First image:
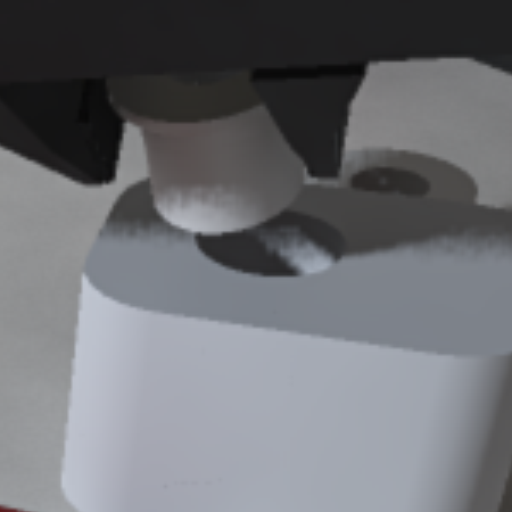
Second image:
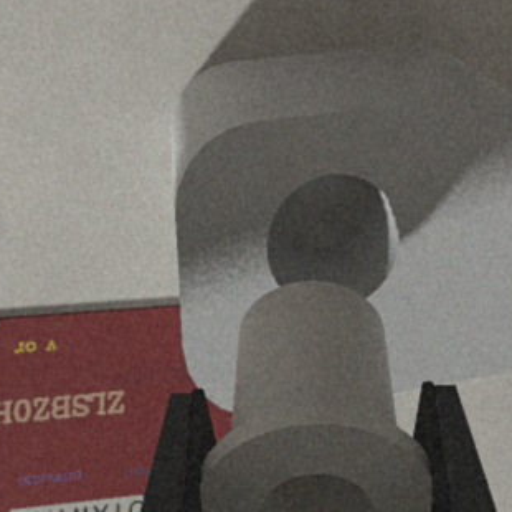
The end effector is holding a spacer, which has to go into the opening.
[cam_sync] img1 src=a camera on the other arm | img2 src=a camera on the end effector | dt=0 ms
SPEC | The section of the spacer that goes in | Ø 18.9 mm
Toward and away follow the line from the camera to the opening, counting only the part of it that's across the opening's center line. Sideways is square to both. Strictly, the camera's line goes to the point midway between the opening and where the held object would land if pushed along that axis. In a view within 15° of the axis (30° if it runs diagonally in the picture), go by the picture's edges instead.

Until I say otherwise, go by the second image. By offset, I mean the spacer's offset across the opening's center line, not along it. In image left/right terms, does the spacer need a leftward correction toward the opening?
No
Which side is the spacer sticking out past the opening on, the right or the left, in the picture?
left
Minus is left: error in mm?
-7.5 mm
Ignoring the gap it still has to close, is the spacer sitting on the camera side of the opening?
No
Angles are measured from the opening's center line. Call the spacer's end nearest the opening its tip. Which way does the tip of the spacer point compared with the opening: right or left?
Right
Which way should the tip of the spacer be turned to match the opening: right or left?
Left
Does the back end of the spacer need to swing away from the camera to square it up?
No
